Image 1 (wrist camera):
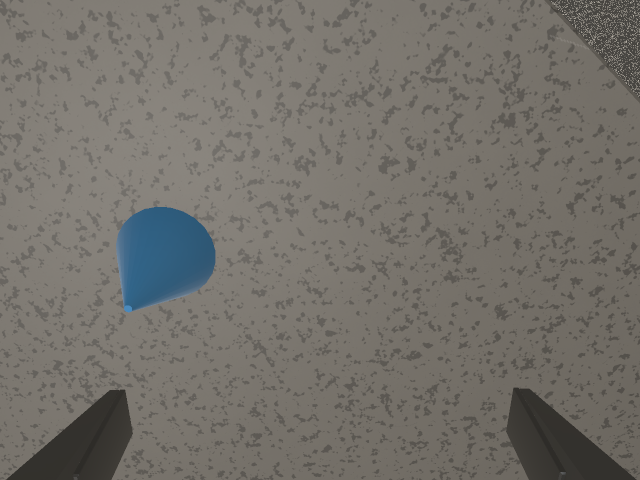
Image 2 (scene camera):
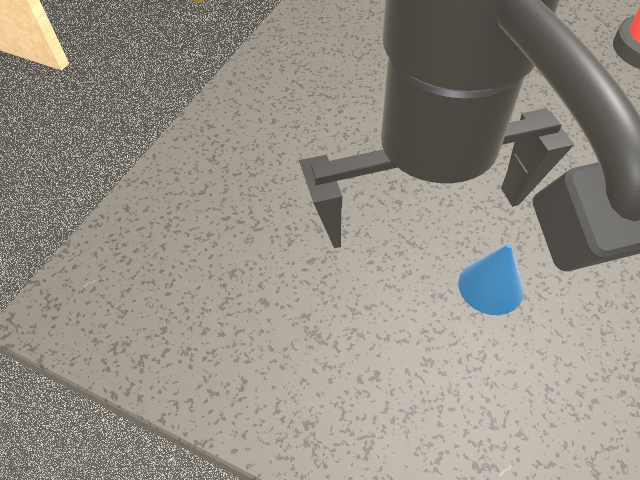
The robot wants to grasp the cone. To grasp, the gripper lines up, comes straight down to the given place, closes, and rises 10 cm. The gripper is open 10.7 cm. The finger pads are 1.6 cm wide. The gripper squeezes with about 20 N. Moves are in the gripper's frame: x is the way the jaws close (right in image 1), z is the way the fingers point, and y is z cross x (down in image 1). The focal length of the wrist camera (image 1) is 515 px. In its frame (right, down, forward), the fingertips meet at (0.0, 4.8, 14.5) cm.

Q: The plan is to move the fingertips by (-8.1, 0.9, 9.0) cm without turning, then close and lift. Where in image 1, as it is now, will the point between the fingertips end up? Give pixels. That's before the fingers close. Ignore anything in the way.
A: (139, 291)

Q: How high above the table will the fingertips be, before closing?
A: 4.6 cm

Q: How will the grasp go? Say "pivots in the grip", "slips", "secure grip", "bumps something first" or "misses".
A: secure grip
